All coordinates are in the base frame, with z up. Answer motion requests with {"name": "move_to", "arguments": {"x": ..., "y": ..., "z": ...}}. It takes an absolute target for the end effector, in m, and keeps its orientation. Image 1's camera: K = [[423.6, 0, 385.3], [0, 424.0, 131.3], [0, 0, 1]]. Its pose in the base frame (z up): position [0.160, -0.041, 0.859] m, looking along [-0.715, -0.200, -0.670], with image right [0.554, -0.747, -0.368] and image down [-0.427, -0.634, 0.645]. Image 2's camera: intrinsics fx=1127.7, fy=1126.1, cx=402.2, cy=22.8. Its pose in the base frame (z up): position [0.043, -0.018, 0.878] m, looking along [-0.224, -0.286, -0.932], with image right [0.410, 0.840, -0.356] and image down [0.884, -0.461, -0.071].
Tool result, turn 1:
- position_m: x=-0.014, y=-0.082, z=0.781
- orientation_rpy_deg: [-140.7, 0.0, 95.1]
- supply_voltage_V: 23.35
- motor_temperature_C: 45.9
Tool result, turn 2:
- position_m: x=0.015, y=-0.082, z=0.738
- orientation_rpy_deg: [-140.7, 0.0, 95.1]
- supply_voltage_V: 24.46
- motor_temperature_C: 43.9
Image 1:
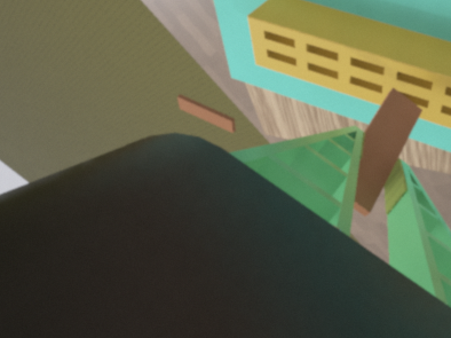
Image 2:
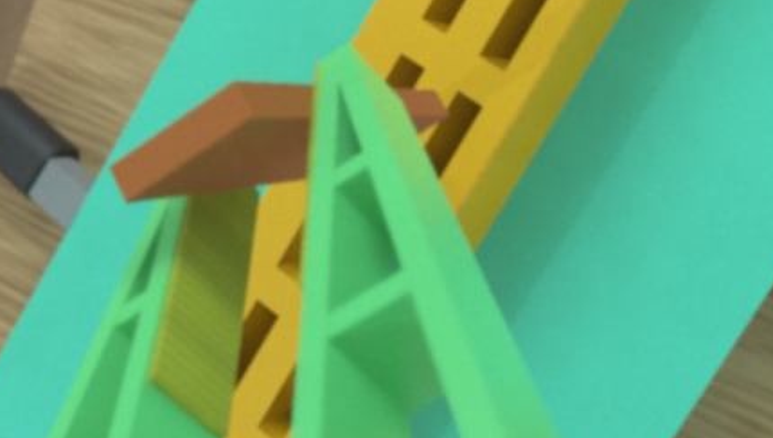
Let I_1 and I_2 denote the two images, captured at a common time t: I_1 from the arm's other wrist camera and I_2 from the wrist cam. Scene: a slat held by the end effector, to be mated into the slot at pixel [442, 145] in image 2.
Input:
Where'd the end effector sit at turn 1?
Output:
x=-0.014, y=-0.082, z=0.781
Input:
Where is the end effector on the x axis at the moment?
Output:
0.015
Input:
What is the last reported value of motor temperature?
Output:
43.9 C
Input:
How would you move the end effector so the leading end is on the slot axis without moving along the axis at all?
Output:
{"name": "move_to", "arguments": {"x": 0.019, "y": -0.079, "z": 0.738}}
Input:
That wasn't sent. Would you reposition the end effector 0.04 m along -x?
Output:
{"name": "move_to", "arguments": {"x": -0.025, "y": -0.082, "z": 0.738}}
